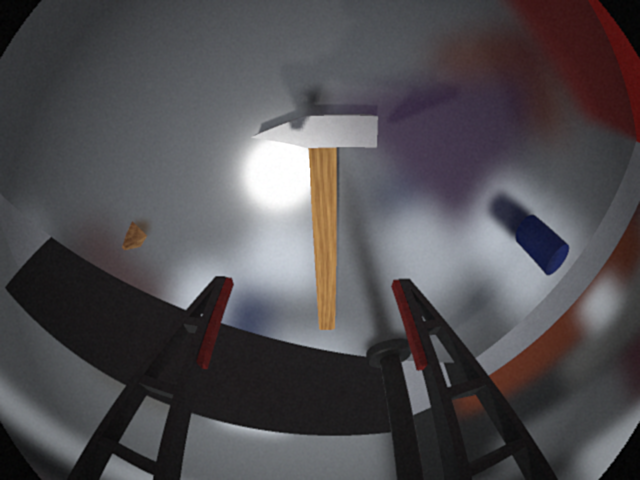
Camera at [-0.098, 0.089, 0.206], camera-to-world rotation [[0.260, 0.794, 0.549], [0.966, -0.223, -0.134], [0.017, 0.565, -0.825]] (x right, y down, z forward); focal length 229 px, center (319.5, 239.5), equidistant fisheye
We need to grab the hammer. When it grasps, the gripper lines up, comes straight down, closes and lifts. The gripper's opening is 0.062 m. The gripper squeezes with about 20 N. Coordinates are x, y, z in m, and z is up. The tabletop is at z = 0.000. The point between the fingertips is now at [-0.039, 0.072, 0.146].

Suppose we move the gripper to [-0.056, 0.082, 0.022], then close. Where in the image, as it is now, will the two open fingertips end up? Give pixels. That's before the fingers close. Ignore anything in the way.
[283, 153] and [359, 155]

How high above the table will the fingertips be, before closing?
0.022 m

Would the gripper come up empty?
Yes.
